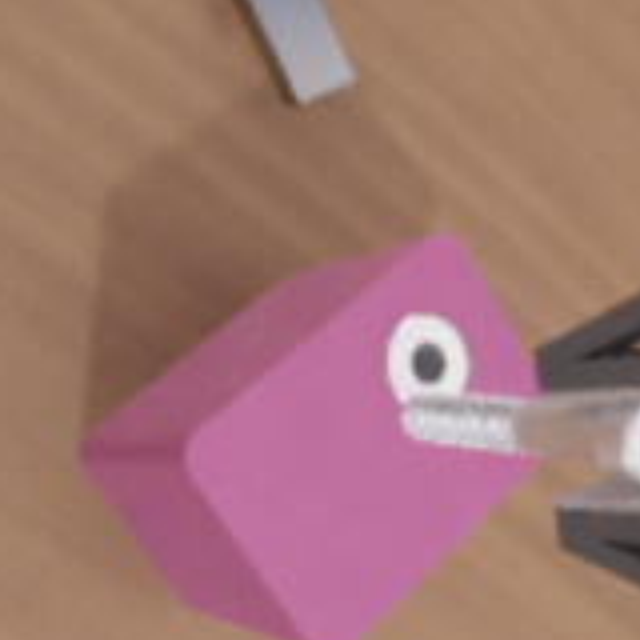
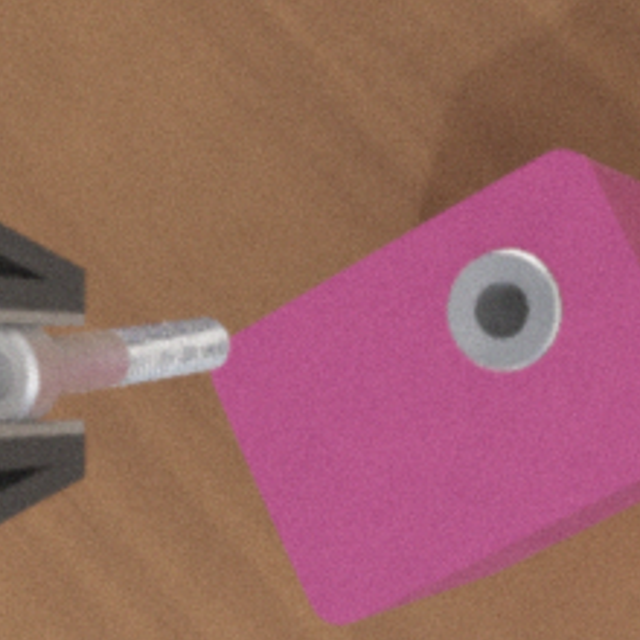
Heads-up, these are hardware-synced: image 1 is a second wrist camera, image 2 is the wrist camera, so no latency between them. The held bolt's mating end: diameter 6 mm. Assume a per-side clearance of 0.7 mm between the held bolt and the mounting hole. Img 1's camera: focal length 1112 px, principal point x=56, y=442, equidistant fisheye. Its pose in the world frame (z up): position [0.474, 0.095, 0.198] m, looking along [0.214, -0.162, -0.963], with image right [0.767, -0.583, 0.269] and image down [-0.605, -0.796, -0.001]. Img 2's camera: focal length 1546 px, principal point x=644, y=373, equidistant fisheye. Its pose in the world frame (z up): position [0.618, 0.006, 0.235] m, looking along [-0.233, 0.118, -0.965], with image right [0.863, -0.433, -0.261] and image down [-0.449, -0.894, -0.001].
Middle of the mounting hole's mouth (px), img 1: x=428, y=363
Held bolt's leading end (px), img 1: x=420, y=414
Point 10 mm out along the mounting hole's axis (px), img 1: x=466, y=359
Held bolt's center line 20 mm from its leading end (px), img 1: x=528, y=426
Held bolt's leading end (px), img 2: x=207, y=343
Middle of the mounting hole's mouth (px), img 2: x=501, y=310
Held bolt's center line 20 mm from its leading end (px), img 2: x=110, y=358
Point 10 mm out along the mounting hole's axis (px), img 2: x=472, y=306
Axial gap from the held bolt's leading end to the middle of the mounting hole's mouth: 30.7 mm
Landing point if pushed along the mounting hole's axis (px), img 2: x=329, y=347
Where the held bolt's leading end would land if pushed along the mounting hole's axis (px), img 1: x=302, y=419
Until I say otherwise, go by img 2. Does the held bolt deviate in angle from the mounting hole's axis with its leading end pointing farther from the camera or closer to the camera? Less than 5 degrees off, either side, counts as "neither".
neither
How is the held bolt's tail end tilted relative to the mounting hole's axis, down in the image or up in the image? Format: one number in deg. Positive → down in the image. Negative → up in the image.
5
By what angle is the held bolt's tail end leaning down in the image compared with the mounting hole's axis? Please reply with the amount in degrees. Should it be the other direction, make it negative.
5
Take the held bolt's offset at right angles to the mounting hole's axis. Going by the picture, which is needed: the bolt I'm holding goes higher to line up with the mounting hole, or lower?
higher
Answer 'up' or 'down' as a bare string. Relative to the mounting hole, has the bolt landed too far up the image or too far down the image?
down
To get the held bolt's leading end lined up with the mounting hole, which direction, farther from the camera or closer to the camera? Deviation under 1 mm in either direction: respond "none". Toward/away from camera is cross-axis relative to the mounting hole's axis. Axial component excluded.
Closer
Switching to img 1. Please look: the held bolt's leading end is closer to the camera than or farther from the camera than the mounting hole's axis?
Closer
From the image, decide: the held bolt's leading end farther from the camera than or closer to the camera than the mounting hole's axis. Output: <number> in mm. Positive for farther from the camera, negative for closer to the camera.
-23.5
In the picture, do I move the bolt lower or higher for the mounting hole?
Move it higher in the picture.
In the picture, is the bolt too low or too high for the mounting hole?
It's too low in the picture.
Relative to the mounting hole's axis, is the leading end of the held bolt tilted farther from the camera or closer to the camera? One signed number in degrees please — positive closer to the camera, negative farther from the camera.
1
